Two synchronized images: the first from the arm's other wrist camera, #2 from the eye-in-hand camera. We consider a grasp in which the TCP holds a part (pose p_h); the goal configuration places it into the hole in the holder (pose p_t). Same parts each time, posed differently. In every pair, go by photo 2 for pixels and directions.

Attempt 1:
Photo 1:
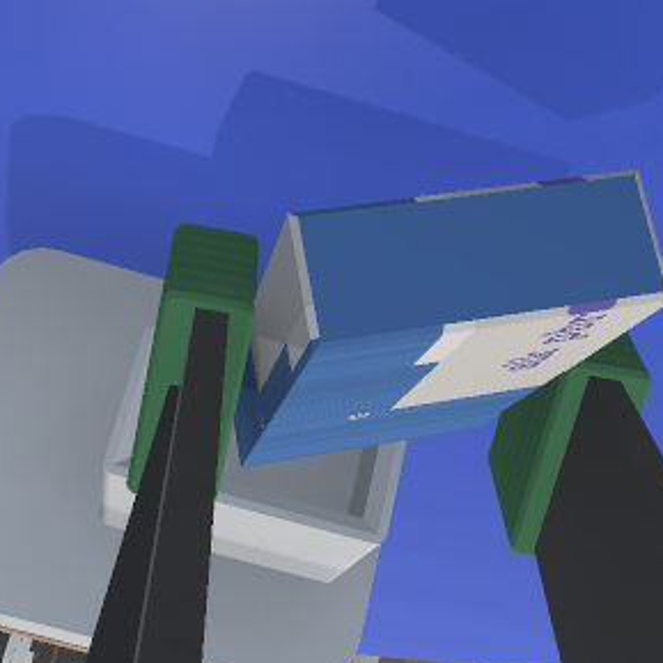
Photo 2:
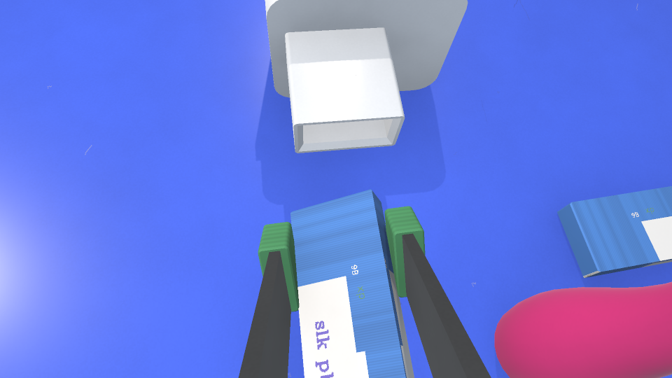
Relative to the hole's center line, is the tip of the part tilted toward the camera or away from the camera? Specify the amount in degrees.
away, 4°
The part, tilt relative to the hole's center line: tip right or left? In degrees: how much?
left, 1°
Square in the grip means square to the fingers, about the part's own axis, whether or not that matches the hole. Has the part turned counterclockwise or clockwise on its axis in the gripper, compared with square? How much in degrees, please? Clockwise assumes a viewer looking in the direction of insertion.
counterclockwise, 18°

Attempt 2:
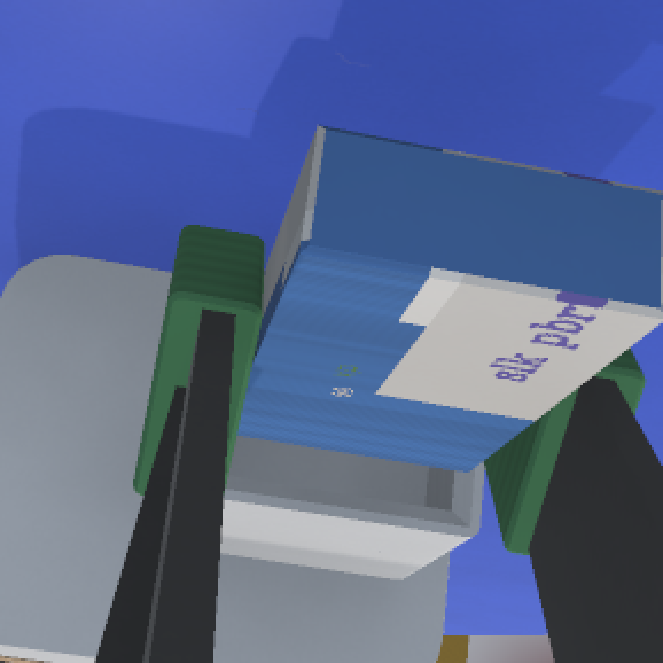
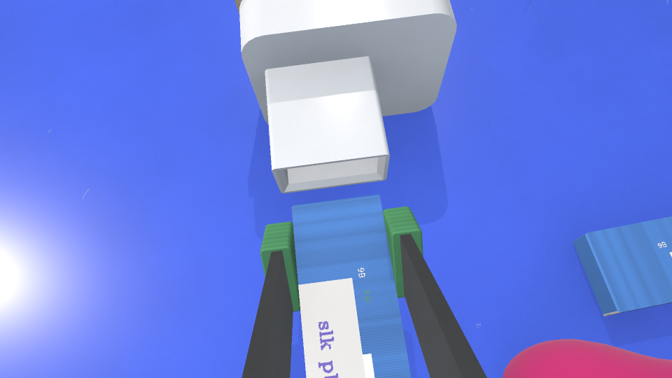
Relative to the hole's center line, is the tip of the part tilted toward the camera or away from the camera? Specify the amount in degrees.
0°
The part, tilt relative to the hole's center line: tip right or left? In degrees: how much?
0°
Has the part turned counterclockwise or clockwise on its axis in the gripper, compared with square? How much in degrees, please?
0°
